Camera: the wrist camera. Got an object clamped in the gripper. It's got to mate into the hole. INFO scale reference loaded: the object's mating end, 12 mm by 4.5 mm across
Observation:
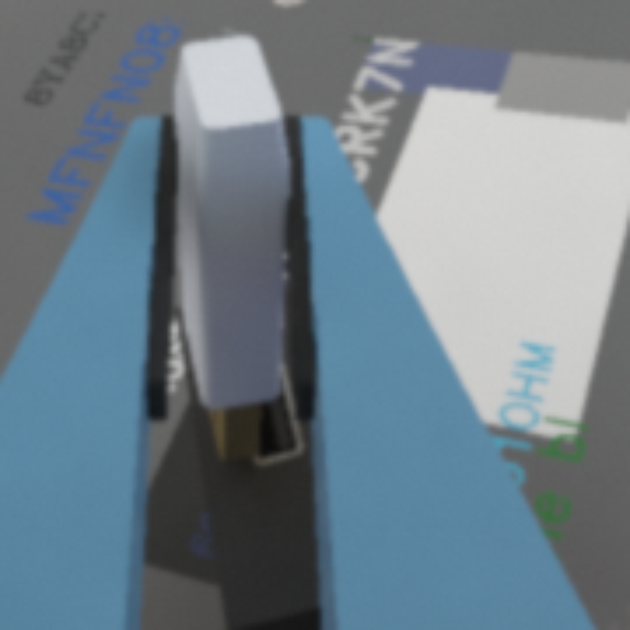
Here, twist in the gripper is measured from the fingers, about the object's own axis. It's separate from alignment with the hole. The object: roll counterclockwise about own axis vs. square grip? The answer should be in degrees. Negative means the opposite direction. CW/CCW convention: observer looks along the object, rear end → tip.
11
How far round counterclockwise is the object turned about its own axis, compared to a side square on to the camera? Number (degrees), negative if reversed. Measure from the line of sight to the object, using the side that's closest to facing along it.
11
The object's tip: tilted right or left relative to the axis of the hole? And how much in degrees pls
13 deg left
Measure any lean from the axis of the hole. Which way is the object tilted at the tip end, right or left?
Left
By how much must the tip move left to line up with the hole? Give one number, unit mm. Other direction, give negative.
-5
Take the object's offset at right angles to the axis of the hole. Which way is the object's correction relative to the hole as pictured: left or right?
Right
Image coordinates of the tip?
(230, 416)
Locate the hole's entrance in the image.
(269, 411)
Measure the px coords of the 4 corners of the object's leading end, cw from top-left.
(202, 379), (238, 373), (259, 456), (221, 463)
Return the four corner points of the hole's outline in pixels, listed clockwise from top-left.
(241, 374), (279, 364), (299, 450), (258, 461)
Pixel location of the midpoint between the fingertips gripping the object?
(231, 133)
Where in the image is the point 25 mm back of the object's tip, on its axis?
(230, 277)
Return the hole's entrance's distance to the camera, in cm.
15.7 cm
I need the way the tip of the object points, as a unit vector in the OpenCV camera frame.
[0.00, 0.74, 0.67]
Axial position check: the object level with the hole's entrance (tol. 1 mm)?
yes
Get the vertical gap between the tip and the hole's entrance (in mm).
1
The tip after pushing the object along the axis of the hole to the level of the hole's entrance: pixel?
(231, 419)
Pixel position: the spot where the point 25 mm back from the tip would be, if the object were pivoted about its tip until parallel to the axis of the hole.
(175, 289)
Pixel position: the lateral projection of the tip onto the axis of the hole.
(268, 408)
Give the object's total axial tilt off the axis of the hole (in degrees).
14
